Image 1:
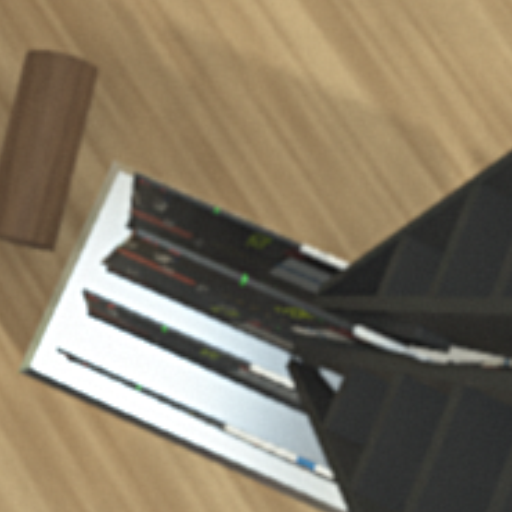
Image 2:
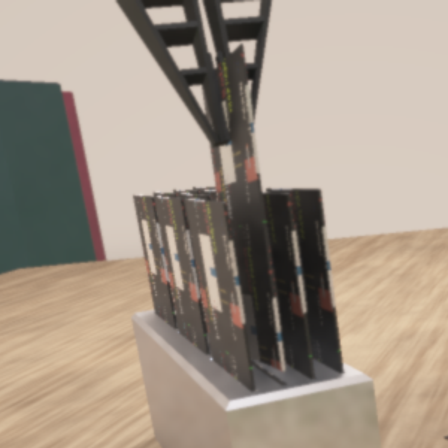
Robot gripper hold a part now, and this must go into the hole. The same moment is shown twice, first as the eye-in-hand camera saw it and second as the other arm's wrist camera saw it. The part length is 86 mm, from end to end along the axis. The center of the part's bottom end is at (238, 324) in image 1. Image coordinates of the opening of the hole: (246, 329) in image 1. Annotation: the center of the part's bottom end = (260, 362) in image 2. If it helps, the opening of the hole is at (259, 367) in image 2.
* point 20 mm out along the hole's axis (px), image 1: (260, 323)
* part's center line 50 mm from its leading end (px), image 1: (298, 329)
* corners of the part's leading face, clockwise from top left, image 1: (108, 262), (371, 381), (369, 386), (106, 267)
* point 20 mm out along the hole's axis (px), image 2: (250, 303)
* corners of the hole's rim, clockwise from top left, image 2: (237, 354), (241, 353), (286, 383), (281, 384)
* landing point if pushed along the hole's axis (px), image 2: (261, 368)
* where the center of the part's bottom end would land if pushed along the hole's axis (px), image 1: (237, 324)

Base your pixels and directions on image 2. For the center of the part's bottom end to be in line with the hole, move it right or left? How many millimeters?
left, 0.4 mm

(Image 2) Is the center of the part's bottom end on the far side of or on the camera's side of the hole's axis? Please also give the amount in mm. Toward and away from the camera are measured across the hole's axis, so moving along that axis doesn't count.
camera's side, 1.7 mm

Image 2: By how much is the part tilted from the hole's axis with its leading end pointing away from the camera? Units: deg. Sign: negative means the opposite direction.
-5

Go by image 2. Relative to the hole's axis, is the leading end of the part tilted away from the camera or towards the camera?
towards

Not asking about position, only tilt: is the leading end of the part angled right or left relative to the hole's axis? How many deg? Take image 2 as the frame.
left, 1°

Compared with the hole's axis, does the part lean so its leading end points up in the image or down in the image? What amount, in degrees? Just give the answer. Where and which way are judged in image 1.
up, 4°

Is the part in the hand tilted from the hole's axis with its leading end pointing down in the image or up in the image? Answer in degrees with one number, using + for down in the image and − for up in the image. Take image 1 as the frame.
-4

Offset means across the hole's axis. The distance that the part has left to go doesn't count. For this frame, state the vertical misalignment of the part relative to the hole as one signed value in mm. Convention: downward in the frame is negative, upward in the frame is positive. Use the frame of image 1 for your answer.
+0.8 mm

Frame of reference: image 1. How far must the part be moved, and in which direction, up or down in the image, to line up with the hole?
0.8 mm down
